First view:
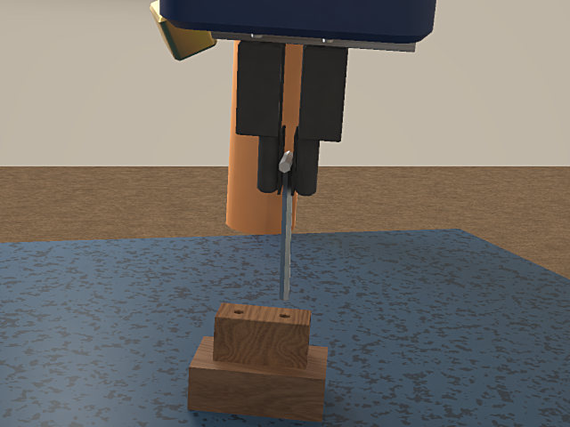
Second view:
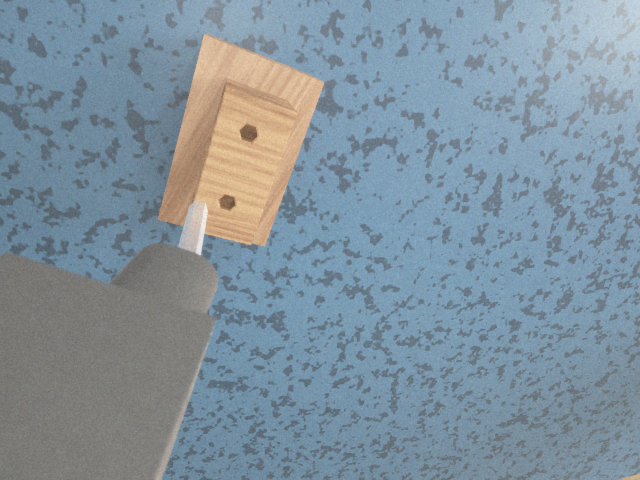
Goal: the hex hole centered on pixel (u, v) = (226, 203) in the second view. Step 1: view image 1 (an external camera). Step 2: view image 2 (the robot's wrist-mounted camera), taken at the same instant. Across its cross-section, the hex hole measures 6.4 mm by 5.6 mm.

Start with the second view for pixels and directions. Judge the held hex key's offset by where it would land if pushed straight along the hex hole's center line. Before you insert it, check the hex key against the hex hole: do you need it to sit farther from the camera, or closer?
Farther
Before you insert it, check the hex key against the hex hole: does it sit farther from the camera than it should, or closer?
Closer
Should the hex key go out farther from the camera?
Yes
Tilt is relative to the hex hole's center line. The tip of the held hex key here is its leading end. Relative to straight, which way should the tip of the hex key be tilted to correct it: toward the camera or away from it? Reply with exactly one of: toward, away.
toward
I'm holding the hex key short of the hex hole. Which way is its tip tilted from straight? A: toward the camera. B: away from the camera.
B
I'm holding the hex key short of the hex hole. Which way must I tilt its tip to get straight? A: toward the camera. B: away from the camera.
A
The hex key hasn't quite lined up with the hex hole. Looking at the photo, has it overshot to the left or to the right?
It has overshot to the left.
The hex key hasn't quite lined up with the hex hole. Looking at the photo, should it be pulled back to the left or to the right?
It should be pulled back to the right.
